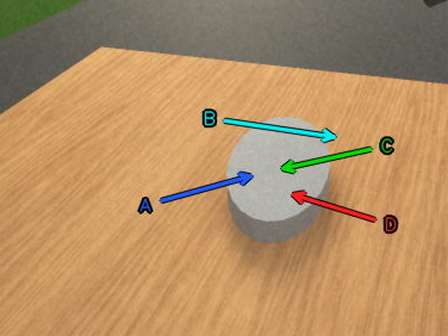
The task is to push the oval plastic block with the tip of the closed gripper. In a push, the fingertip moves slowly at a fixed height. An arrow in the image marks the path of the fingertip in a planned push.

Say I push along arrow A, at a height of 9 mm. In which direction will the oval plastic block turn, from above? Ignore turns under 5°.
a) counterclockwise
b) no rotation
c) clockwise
b
